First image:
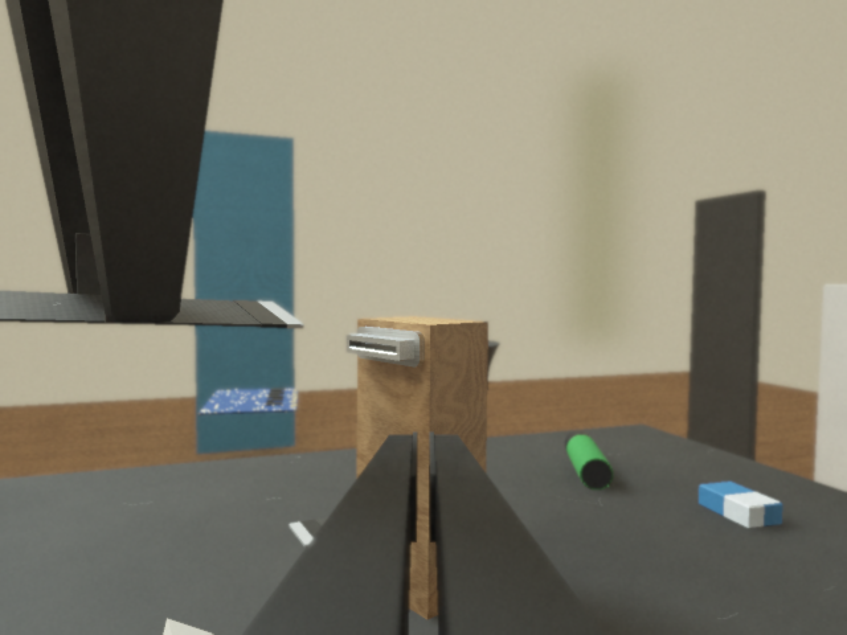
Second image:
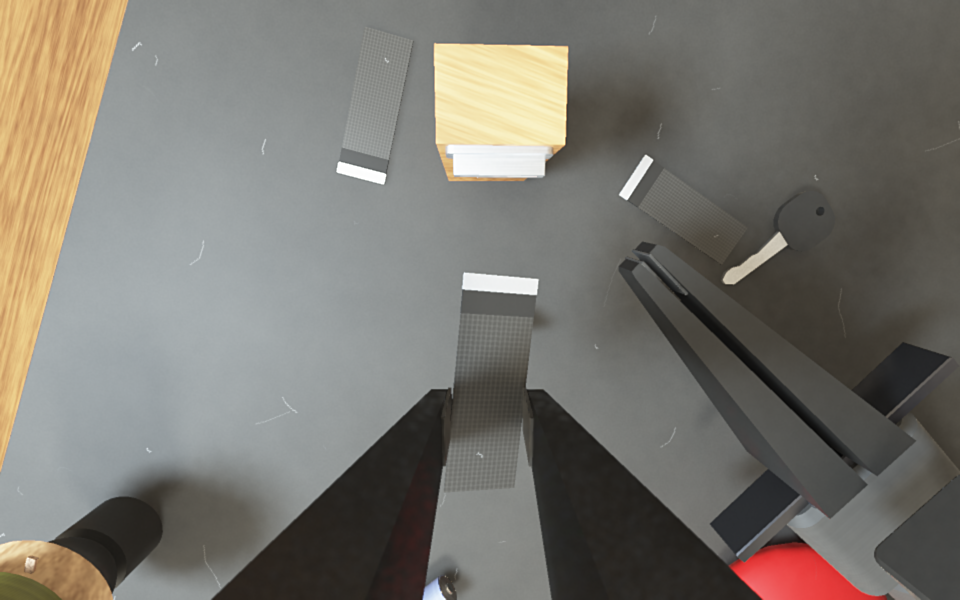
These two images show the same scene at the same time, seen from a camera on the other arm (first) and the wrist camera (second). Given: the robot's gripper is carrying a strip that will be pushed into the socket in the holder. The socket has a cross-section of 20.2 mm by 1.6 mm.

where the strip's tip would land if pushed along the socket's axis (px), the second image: (502, 171)
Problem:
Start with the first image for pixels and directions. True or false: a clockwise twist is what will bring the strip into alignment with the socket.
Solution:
False
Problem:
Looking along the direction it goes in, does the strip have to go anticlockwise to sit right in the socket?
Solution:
Yes
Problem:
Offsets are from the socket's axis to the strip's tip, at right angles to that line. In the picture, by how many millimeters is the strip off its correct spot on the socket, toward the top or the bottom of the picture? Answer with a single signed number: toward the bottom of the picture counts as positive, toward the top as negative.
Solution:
-9.4 mm
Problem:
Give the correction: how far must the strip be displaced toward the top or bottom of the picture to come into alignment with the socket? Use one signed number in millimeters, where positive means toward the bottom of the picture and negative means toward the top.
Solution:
+9.4 mm
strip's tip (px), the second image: (501, 276)
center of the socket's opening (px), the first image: (371, 347)
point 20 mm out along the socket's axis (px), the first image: (306, 352)
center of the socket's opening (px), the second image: (498, 176)
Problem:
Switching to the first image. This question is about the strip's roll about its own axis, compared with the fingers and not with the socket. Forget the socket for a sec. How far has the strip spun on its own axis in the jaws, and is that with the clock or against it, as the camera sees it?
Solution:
17 degrees with the clock
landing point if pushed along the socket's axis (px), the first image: (372, 311)
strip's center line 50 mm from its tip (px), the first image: (40, 306)
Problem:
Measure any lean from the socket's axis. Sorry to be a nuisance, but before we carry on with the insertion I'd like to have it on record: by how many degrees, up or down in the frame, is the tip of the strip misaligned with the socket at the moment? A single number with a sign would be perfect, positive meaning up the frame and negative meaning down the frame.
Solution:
-4°
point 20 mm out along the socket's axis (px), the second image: (498, 252)
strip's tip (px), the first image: (287, 314)
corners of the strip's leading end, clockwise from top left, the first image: (272, 301), (304, 324), (303, 328), (271, 305)
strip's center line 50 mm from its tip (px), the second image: (482, 464)
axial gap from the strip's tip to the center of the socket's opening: 25.5 mm
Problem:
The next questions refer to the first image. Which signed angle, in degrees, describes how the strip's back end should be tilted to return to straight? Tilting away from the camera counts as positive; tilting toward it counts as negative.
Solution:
-6°
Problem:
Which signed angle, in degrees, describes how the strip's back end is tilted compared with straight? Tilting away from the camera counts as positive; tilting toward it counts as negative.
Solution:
+6°
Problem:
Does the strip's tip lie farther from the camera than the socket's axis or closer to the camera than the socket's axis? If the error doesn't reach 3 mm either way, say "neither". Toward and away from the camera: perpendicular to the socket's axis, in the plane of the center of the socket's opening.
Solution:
neither
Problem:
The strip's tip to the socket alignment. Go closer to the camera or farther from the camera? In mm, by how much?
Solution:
farther, 1.1 mm
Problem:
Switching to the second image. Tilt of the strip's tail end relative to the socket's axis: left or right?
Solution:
left
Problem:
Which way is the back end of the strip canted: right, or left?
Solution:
It's canted left.
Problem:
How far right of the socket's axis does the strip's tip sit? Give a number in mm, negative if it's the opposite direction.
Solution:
0.9
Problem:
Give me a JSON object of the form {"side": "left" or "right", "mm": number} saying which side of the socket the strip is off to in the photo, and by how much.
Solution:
{"side": "right", "mm": 0.9}
